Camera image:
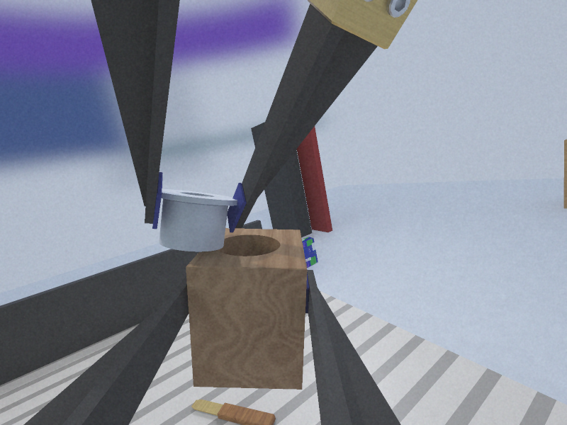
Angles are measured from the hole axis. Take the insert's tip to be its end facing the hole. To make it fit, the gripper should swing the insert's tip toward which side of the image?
Right

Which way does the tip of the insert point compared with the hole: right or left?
Left

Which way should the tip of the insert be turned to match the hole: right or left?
Right

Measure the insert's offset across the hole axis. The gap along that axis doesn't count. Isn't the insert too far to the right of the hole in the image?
No

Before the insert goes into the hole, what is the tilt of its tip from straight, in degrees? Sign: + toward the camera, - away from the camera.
+5°
